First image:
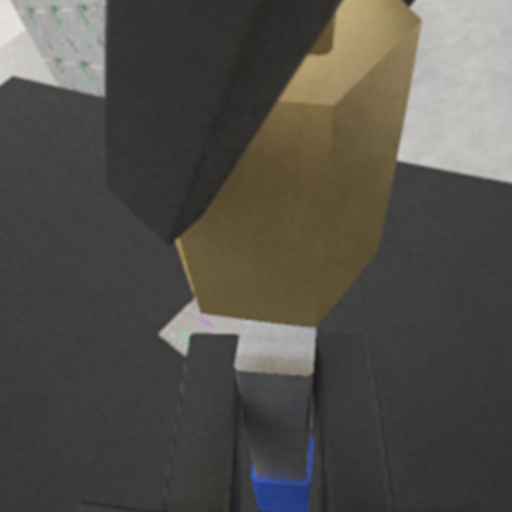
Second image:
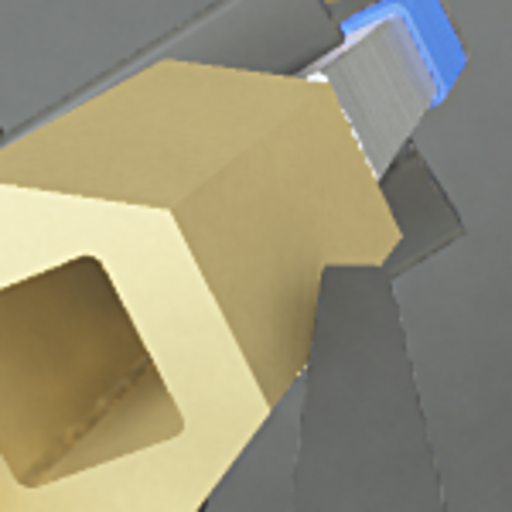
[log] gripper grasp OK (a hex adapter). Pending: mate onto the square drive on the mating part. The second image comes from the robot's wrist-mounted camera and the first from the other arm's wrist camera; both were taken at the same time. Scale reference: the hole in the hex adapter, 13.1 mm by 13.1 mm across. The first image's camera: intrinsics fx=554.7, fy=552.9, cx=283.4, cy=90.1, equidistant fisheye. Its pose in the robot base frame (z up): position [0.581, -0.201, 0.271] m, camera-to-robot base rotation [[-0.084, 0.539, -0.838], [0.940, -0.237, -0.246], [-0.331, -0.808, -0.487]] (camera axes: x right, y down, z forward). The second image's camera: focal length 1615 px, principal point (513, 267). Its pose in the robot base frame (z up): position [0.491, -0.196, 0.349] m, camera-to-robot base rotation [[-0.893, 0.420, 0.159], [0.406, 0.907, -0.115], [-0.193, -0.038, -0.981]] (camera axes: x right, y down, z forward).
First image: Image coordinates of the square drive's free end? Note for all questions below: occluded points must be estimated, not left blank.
(276, 341)

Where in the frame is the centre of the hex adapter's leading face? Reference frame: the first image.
(272, 242)

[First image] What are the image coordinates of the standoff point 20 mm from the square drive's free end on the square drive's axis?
(273, 268)

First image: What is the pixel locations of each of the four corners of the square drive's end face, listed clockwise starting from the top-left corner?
(244, 308), (316, 313), (312, 375), (233, 369)

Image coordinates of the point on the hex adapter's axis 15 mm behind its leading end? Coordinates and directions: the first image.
(269, 168)

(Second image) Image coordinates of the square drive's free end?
(296, 154)

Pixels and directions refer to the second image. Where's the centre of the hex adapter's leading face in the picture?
(241, 210)

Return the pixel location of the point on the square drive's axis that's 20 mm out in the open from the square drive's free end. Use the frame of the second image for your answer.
(254, 196)

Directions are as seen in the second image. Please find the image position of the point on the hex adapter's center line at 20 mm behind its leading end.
(153, 289)

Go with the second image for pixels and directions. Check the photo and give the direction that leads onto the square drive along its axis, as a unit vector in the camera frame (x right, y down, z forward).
[0.05, -0.25, 0.97]

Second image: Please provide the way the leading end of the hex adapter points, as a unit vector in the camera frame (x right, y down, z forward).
[0.16, -0.32, 0.93]

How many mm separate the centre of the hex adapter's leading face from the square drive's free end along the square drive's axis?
25.6 mm

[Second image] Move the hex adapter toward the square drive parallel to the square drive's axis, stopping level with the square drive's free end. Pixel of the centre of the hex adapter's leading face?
(296, 154)

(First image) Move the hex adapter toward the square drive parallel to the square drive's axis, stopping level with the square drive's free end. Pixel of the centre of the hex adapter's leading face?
(276, 340)

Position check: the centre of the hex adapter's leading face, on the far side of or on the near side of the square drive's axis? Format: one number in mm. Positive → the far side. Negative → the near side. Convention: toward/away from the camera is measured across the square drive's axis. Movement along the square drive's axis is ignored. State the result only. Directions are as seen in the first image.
0.0

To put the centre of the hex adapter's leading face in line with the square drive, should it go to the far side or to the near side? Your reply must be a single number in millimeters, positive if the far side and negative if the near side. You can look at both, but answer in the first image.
0.0

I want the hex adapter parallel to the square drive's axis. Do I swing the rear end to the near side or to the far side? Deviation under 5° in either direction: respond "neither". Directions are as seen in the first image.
far side

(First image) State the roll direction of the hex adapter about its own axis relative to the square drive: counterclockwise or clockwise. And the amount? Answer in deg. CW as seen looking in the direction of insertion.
clockwise, 2.5°

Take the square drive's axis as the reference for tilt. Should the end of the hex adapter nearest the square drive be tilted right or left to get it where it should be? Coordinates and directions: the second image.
left

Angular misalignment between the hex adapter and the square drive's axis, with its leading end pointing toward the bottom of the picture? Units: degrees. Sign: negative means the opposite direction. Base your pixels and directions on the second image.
-4.3

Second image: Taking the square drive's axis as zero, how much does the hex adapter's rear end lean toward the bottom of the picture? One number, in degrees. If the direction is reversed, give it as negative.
4.3
